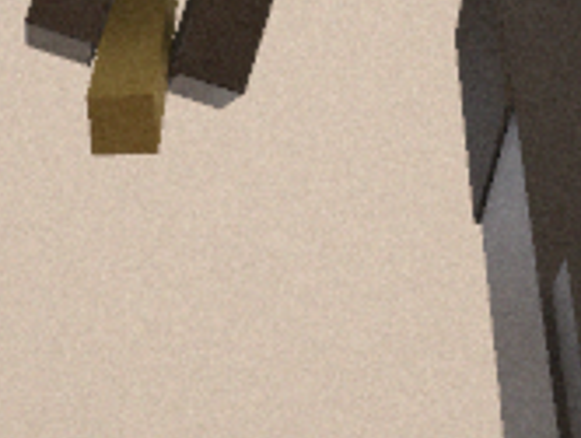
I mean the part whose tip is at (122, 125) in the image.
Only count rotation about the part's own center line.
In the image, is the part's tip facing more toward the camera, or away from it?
toward
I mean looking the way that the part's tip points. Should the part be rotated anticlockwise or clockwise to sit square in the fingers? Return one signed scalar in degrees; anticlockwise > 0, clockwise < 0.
21.7
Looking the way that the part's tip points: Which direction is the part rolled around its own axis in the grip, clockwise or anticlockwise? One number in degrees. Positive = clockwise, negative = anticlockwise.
21.7
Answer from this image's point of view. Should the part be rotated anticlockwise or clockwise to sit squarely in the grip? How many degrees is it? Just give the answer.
clockwise, 21.7°
